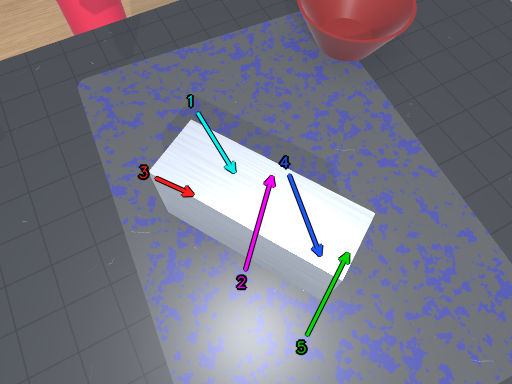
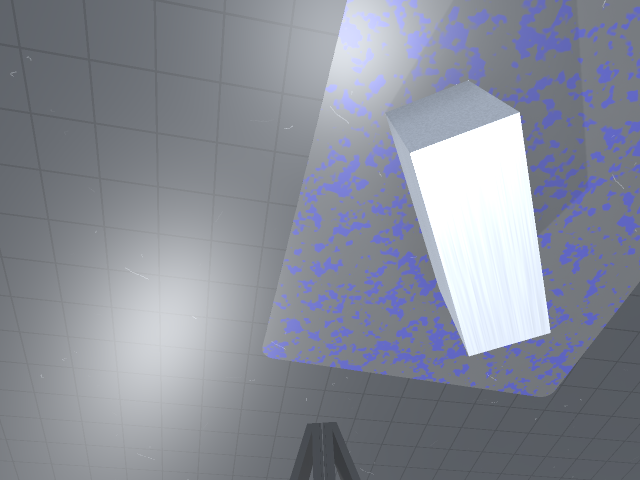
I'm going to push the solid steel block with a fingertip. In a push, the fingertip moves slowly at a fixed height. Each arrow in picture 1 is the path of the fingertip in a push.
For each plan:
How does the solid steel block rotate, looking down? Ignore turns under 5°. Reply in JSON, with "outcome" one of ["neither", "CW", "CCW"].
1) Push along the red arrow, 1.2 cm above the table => {"outcome": "neither"}
